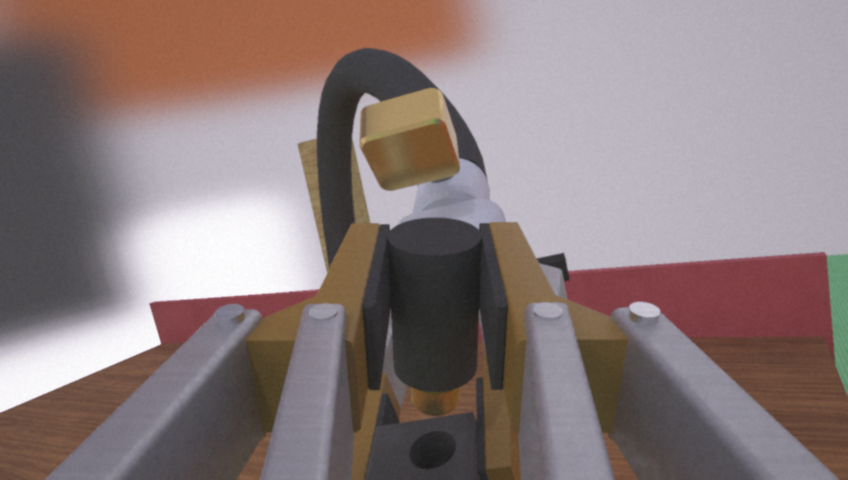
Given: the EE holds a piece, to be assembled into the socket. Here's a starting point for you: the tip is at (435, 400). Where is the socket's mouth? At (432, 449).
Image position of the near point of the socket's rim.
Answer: (438, 466)
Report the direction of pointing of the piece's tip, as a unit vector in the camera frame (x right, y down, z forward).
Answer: [0.02, 0.90, 0.43]
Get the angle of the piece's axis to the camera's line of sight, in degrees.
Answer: 49
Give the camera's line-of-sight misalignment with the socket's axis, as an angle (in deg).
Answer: 46
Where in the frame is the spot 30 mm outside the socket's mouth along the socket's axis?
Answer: (400, 364)
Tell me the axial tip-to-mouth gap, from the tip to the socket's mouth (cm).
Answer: 1.7
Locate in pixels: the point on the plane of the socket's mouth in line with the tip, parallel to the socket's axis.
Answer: (451, 446)
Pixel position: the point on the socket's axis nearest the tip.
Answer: (415, 404)
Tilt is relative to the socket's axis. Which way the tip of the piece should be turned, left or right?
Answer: It should be turned to the right.
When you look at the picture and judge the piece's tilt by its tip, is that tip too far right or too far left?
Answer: The tip is too far left.
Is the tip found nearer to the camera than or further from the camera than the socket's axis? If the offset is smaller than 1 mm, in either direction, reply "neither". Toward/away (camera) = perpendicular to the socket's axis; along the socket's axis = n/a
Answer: nearer
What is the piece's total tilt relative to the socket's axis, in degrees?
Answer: 15
